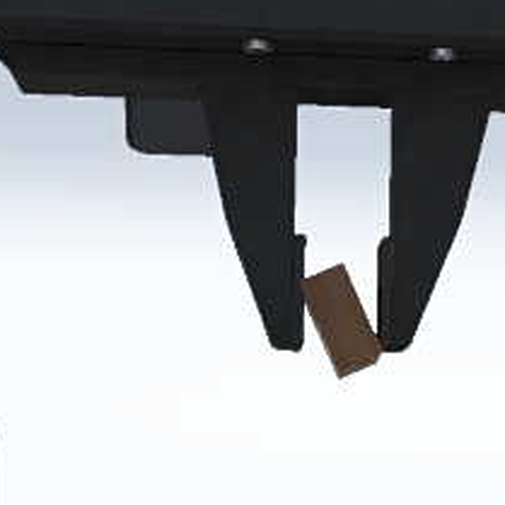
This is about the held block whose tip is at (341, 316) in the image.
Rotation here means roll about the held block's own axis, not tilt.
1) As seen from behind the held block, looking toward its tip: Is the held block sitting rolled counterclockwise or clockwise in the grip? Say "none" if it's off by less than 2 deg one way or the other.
clockwise
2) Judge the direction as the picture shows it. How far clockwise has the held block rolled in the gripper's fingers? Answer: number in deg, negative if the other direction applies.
-24.9
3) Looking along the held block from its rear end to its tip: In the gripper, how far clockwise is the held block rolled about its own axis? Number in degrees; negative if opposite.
24.9
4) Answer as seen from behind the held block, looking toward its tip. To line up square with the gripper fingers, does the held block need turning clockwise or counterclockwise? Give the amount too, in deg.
counterclockwise, 24.9 deg
